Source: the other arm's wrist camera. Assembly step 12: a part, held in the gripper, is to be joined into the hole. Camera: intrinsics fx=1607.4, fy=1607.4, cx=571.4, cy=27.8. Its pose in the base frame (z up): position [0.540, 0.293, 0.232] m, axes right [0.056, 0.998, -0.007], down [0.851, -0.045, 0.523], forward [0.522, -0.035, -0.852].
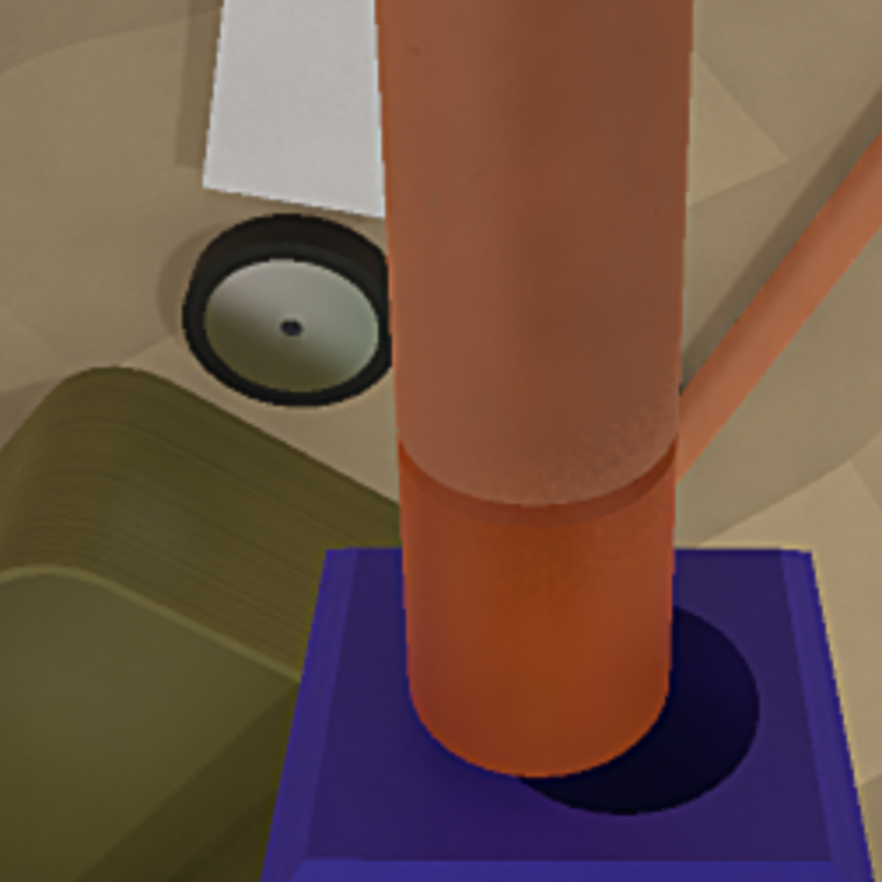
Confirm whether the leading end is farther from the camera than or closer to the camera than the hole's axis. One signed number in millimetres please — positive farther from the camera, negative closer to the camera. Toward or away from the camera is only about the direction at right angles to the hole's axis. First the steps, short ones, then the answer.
Leading end at [539, 686], hole at [619, 696]
Gap along the axis ≈ 0.1 mm
Pushed straight in, it lands at [539, 689]
Its miss has a component of 6.2 px farther from the camera
Scale that way ≈ 18.85 px/mm
Offset = 6.2 / 18.85 = 0.3 mm
Final answer: 0.3
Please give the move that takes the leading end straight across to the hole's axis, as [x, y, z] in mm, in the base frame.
[0.1, 3.3, 0.3]
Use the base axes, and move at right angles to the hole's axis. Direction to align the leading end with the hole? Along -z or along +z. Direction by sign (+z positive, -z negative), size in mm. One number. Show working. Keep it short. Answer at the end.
Move right ≈ 3.3 mm, along [0.06, 1.00, 0.00]
Move farther from the camera ≈ -0.3 mm, along [0.13, 0.00, -0.99]
z: 3.3 × 0.0 + -0.3 × -0.99 = 0.3 mm
Final answer: 0.3
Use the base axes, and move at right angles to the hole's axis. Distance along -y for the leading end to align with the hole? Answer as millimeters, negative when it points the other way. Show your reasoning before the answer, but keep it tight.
Move right ≈ 3.3 mm, along [0.06, 1.00, 0.00]
Move farther from the camera ≈ -0.3 mm, along [0.13, 0.00, -0.99]
y: 3.3 × 1.0 + -0.3 × 0.0 = 3.3 mm
Final answer: -3.3
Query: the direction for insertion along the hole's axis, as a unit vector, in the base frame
[0.99, -0.06, 0.13]
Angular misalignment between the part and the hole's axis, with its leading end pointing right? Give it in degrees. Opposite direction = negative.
0
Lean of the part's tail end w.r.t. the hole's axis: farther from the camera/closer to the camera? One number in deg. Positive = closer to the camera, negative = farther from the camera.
0
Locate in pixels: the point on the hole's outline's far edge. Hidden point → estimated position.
[617, 595]
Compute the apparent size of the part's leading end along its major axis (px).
210 px
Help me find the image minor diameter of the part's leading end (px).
163 px
